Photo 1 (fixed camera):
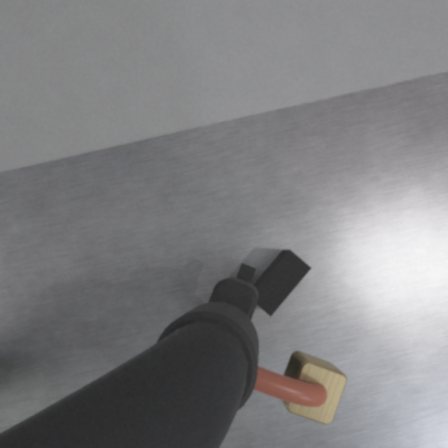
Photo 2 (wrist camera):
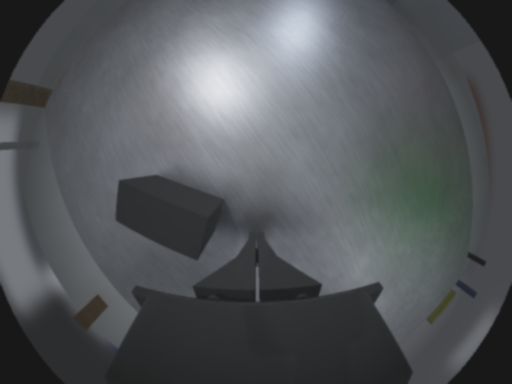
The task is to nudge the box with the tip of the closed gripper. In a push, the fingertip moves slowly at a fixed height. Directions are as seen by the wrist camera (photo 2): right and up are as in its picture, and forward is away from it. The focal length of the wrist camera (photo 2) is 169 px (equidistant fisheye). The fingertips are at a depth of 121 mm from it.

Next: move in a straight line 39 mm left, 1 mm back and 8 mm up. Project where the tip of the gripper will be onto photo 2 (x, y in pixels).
(204, 230)

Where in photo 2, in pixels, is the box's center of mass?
(171, 209)

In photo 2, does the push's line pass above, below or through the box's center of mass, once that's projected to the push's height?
Below it

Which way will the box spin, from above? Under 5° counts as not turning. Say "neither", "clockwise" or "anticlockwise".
clockwise

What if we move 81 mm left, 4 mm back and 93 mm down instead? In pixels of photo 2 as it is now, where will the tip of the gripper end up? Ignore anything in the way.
(174, 323)
